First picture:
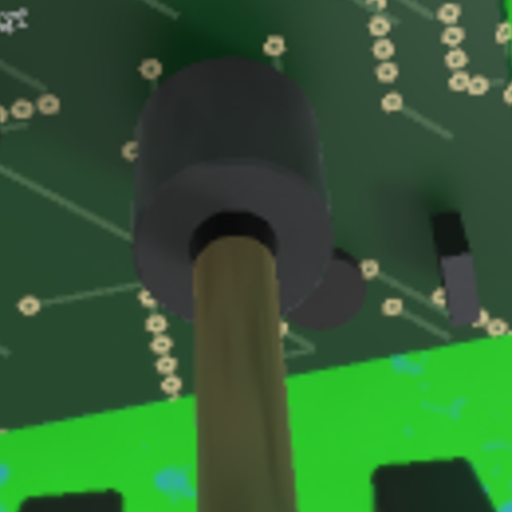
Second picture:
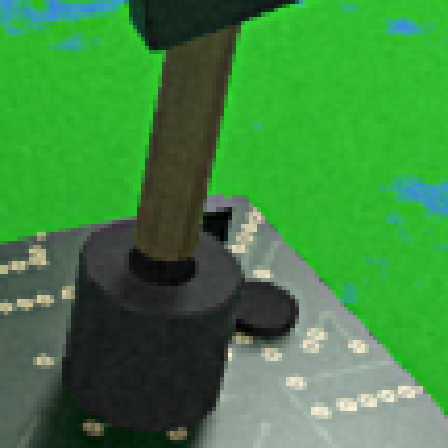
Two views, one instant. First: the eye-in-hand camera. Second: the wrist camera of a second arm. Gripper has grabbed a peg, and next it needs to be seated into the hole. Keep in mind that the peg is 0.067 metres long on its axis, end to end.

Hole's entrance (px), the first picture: x=233, y=247
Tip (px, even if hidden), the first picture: x=234, y=264
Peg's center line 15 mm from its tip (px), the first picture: x=242, y=415
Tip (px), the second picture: x=163, y=247
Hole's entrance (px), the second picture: x=161, y=264
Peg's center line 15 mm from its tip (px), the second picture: x=188, y=116
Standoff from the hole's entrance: 2.1 mm
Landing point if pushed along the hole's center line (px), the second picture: x=160, y=264
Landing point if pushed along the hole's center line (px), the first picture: x=233, y=246
